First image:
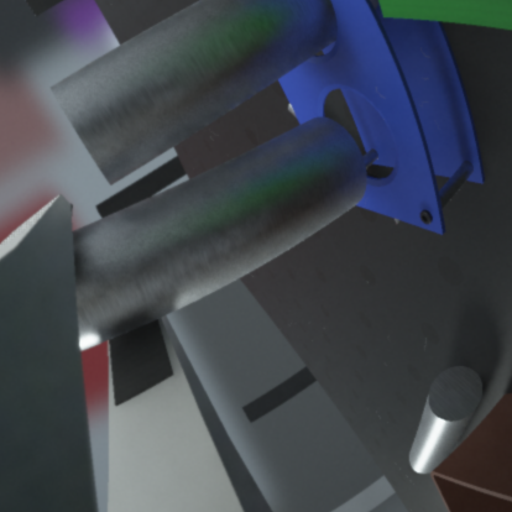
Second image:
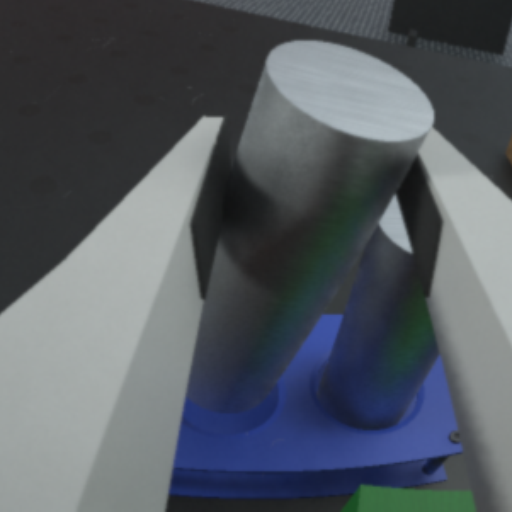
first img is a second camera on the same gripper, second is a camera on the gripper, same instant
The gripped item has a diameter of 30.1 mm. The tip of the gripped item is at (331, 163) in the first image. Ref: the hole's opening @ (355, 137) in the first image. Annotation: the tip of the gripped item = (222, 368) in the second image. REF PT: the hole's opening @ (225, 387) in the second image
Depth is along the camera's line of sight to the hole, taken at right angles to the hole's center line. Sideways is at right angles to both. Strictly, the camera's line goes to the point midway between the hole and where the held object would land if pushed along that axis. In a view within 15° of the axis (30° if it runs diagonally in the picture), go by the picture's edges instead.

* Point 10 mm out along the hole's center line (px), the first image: (335, 153)
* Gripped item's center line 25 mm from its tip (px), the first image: (271, 198)
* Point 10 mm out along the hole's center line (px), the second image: (226, 371)
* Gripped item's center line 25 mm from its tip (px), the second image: (242, 327)
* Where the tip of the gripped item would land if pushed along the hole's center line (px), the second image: (220, 390)
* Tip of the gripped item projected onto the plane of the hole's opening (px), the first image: (358, 140)

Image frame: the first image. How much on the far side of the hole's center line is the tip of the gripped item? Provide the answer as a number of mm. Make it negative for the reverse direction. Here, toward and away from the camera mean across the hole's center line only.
-0.3

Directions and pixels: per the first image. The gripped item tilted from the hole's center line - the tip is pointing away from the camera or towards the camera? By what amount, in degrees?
9° away

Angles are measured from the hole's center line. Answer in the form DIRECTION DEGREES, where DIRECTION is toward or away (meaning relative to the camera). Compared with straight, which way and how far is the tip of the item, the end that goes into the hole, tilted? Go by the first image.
away 9

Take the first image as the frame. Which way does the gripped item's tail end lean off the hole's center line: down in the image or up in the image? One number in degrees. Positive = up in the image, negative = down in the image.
6

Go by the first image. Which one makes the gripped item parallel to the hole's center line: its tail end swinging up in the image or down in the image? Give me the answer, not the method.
Down

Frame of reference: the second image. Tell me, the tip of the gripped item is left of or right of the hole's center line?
Left

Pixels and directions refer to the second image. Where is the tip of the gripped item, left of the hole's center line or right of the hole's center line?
Left
